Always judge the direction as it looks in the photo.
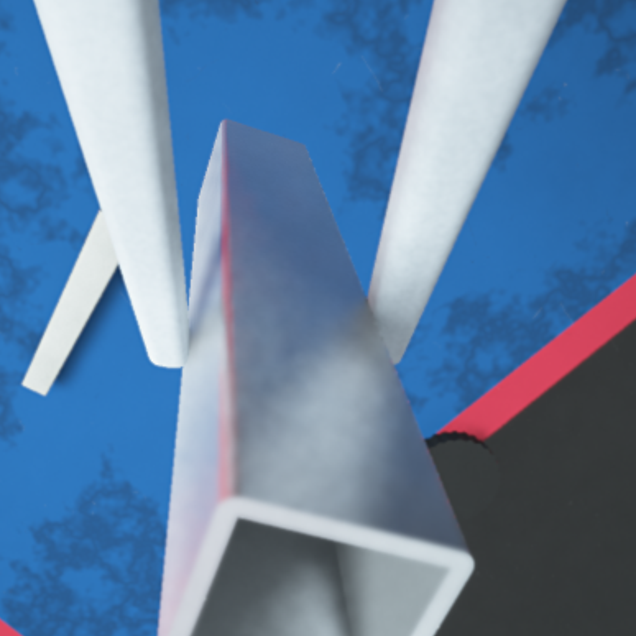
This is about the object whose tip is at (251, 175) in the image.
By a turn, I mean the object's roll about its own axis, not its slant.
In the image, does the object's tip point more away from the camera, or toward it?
Away
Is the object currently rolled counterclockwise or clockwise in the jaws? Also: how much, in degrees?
17.7 deg clockwise
